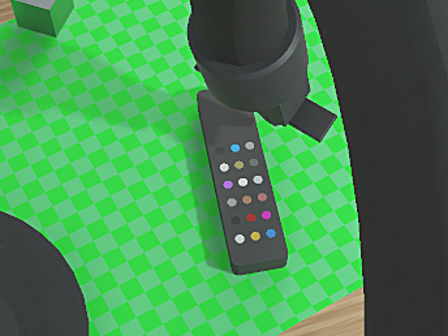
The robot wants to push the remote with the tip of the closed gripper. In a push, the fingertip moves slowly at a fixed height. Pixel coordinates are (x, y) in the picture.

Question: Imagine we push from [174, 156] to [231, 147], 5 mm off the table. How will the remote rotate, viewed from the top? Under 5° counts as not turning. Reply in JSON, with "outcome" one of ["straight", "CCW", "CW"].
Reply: {"outcome": "CW"}
